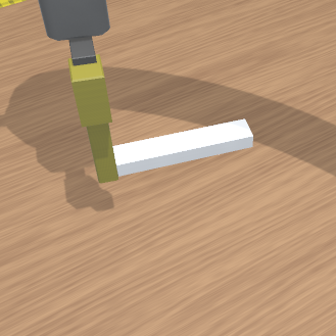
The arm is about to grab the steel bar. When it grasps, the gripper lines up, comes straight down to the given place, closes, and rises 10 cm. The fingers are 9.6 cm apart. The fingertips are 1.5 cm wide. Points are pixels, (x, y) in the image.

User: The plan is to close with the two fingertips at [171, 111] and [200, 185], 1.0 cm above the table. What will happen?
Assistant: It's held firmly, and lifts cleanly.
